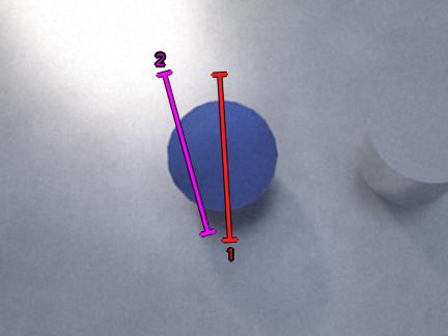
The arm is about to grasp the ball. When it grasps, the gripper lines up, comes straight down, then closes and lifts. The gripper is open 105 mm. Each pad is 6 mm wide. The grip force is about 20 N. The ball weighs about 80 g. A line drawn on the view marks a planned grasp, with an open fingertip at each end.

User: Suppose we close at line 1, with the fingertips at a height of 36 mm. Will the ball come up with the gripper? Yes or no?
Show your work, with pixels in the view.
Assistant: Open fingertips: (219, 74) and (229, 240)
Way in: clear.
The fingers overlap it by 28 mm from their tips.
Width at the pads: 61 mm
Once gripped, the pads press on it about 10° from head-on.
Weight: about 80 g
Center of mass: (222, 155), 1 mm horizontally from the middle of where it's gripped
The pads can hold that.
Answer: Yes
